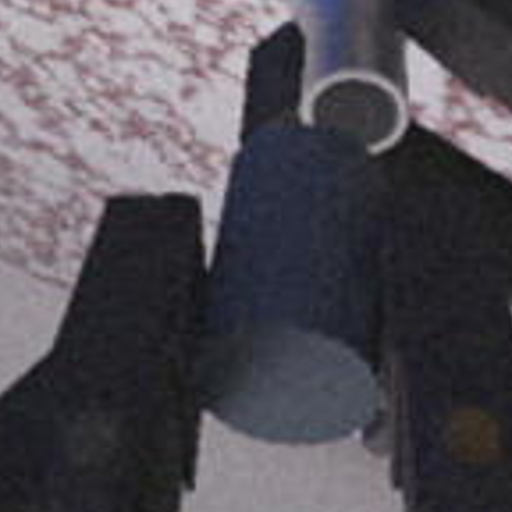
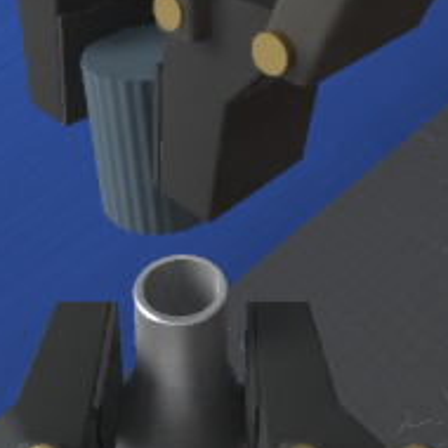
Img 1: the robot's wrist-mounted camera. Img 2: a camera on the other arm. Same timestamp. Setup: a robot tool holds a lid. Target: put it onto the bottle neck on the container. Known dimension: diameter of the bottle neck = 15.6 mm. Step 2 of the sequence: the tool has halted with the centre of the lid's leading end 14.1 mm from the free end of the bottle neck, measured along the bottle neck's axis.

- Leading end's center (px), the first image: (307, 179)
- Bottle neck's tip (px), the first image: (355, 114)
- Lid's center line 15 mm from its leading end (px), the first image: (295, 287)
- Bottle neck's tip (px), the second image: (180, 286)
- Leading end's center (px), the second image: (164, 193)
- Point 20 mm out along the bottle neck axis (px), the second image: (178, 183)
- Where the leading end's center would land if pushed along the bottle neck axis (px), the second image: (166, 262)
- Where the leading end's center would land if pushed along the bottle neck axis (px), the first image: (313, 100)
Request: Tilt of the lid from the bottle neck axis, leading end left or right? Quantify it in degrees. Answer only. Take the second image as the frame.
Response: Right, 4°
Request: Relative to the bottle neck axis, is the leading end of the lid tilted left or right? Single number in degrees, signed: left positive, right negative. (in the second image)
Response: -4
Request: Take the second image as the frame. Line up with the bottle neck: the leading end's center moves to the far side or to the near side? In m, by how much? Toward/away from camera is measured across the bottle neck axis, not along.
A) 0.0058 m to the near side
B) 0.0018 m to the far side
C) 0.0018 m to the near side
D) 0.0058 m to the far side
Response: A
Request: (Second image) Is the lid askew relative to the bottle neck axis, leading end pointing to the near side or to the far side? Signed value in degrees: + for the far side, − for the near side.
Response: +1
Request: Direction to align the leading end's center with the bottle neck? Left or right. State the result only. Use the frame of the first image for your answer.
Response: Right
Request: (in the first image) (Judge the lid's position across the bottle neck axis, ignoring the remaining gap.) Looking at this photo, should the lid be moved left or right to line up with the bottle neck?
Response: It should be moved right.
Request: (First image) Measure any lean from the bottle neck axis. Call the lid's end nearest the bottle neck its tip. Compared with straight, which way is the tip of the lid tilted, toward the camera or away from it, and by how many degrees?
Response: Toward the camera, 4°
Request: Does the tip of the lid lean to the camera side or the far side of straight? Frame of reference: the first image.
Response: It leans to the camera side, by 4°.
